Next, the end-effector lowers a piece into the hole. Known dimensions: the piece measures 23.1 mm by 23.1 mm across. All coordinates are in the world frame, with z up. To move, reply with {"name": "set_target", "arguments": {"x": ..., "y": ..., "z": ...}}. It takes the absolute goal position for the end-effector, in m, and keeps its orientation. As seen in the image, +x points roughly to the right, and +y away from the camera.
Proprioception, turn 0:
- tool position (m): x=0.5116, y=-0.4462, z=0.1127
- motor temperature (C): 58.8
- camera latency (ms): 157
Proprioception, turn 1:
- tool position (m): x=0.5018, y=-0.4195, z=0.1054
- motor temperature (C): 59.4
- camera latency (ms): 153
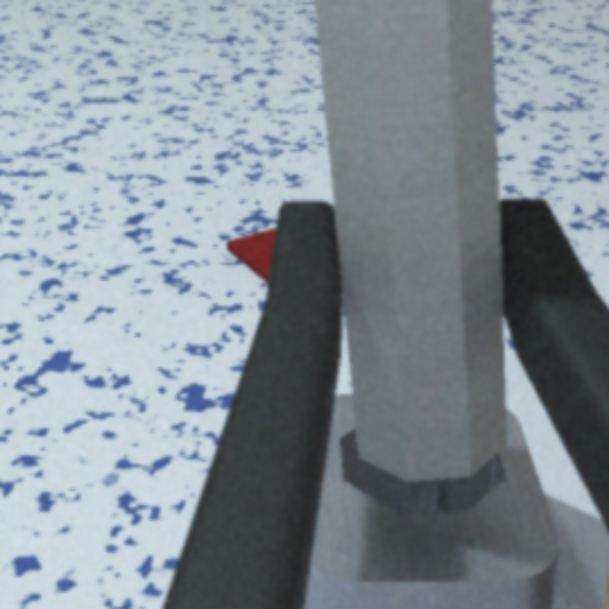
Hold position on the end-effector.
{"name": "set_target", "arguments": {"x": 0.5018, "y": -0.4195, "z": 0.1054}}
